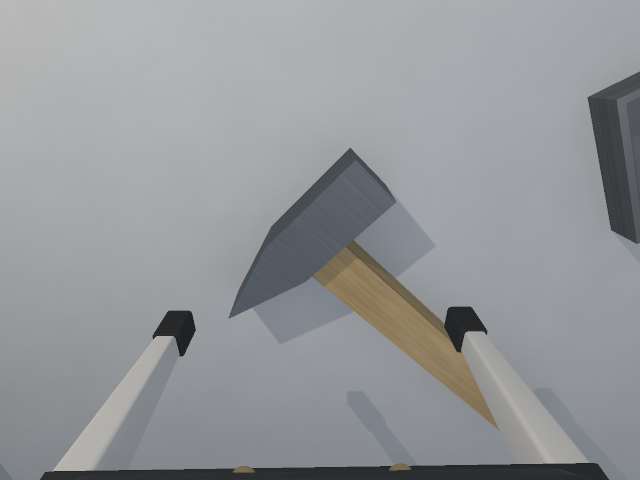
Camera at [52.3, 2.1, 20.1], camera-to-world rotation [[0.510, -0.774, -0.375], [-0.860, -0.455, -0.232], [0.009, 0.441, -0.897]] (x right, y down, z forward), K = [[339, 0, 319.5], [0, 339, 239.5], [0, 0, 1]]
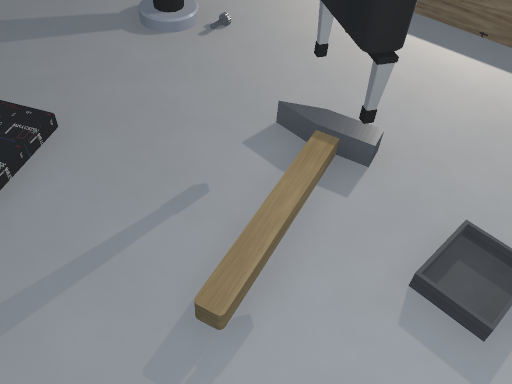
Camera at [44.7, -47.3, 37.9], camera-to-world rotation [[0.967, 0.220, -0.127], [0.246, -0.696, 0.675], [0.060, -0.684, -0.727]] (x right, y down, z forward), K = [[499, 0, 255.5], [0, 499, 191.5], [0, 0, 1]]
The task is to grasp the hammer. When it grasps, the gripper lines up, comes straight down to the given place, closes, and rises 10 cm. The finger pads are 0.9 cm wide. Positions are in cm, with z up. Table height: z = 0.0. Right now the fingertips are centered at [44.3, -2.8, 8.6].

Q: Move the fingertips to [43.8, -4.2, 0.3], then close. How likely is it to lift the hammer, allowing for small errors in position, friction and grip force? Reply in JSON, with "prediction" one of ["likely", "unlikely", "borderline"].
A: {"prediction": "borderline"}

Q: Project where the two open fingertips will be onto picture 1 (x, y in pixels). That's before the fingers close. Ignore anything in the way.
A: [251, 251] and [413, 249]

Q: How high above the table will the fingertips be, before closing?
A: 0.3 cm

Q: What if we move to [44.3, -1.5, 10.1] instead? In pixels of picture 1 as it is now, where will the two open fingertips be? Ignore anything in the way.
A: [149, 333] and [432, 329]

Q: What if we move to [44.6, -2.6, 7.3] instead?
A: [202, 295] and [436, 291]

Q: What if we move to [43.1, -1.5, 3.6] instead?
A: [192, 266] and [382, 264]
